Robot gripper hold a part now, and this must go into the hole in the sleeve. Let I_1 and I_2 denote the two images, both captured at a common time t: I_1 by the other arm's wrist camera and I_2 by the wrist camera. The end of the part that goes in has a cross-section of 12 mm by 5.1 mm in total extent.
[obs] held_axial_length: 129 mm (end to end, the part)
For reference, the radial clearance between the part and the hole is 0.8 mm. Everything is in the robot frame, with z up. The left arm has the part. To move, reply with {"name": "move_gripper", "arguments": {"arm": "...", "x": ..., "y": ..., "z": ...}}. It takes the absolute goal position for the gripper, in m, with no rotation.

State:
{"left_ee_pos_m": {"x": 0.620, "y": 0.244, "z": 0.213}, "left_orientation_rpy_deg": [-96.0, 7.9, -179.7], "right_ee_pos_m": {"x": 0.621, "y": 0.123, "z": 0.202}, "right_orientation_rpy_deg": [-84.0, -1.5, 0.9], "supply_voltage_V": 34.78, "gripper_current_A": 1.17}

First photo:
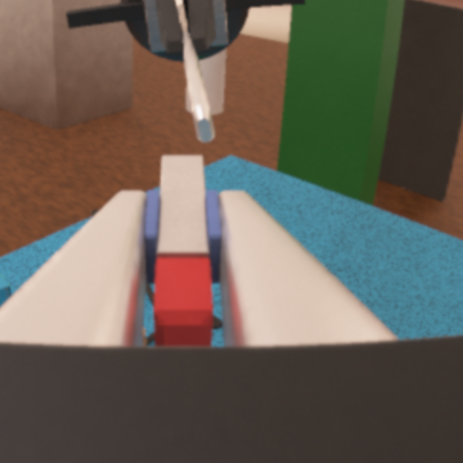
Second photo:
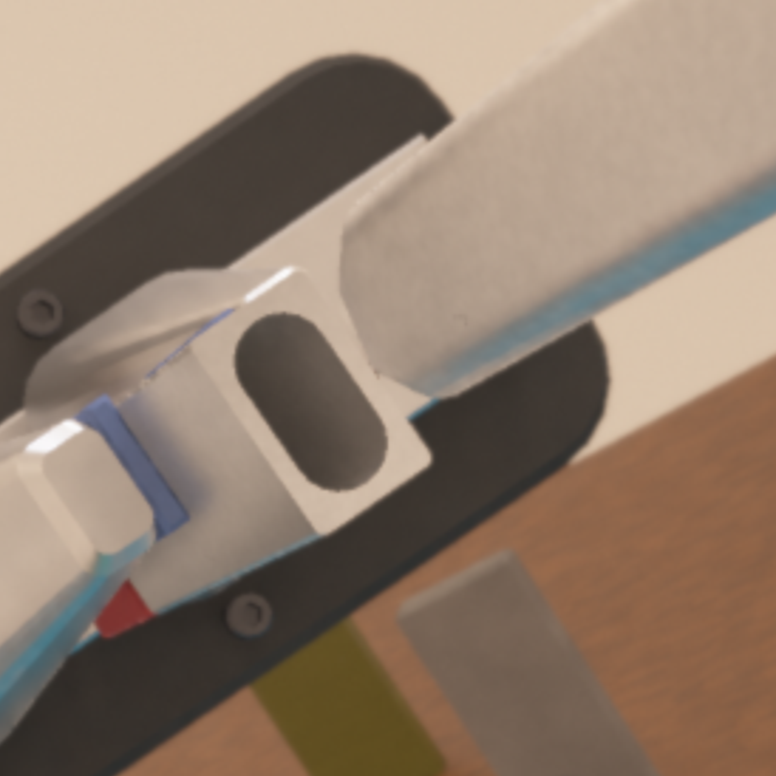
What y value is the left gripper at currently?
0.244
